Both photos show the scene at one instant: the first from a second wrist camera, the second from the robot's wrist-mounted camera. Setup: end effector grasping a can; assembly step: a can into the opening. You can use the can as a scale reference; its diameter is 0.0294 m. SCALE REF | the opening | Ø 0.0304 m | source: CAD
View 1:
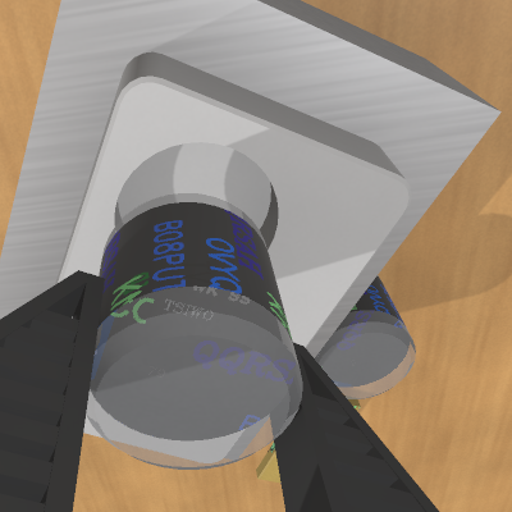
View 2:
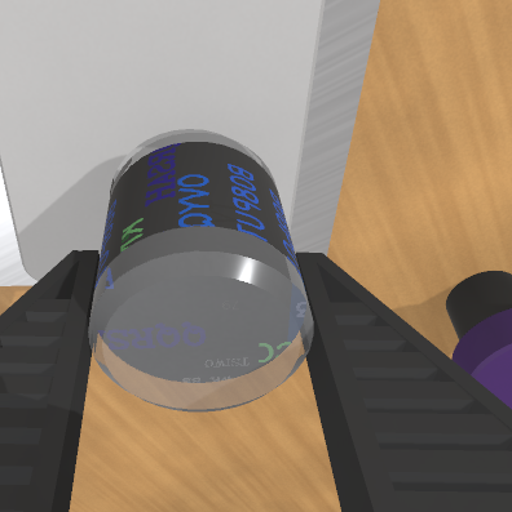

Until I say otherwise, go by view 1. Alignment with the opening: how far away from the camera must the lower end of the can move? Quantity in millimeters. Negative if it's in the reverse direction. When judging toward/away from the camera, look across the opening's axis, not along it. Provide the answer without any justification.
-4
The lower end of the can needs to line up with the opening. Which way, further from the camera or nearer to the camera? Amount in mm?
Nearer, 4 mm
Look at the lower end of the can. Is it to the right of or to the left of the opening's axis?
Left
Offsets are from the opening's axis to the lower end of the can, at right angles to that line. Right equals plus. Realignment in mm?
3 mm
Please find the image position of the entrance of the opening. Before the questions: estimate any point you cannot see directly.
(195, 223)
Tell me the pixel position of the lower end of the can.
(184, 264)
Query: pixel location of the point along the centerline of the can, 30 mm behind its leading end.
(190, 381)
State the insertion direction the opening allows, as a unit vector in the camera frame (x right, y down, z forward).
[0.02, -0.63, 0.77]
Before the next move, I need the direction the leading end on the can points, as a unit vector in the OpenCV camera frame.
[0.02, -0.63, 0.77]
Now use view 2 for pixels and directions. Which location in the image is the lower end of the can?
(193, 204)
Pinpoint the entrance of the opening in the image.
(188, 202)
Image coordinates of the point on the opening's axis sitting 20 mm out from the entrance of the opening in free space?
(190, 266)
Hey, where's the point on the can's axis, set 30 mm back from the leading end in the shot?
(199, 322)
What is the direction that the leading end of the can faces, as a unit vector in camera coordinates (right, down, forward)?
[0.02, -0.63, 0.77]
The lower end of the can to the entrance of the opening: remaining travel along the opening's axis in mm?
8 mm
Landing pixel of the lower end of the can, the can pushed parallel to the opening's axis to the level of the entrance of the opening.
(192, 182)
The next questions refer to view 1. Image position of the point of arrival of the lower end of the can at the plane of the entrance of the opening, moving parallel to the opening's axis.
(183, 241)
